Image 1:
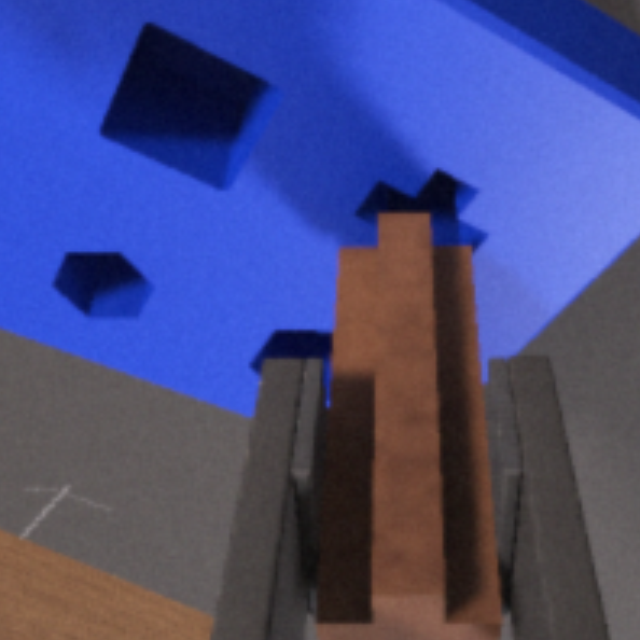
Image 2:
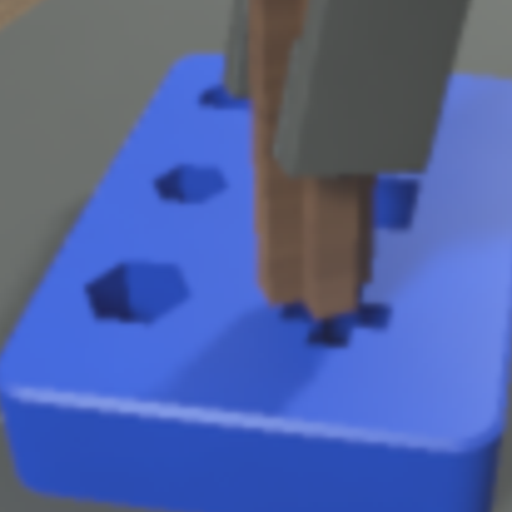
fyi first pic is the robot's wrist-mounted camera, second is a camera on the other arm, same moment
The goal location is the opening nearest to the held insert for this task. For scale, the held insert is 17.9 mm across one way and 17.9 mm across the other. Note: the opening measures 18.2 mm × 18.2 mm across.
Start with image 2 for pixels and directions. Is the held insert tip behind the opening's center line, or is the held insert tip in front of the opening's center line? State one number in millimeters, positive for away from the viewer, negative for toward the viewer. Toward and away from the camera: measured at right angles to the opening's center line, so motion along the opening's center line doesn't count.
+1
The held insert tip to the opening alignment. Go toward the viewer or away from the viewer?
toward
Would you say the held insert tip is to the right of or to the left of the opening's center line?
left
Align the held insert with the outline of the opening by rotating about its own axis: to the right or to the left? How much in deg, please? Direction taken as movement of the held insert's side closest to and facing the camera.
left, 32°
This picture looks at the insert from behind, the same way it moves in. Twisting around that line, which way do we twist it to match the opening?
Clockwise.
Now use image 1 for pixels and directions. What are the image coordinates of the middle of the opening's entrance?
(422, 225)
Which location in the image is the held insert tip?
(404, 264)
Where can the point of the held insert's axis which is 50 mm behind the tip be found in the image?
(408, 593)
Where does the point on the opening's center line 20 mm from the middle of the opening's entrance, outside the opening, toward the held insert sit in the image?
(425, 327)
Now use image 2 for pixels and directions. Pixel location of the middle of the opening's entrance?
(336, 312)
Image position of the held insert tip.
(315, 283)
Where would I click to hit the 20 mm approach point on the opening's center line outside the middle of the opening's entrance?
(337, 211)
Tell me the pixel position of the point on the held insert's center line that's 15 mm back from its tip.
(314, 207)
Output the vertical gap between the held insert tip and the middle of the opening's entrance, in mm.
5 mm
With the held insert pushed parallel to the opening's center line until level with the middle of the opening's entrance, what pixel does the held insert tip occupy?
(315, 307)
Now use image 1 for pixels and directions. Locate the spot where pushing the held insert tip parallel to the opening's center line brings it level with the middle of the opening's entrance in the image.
(404, 240)
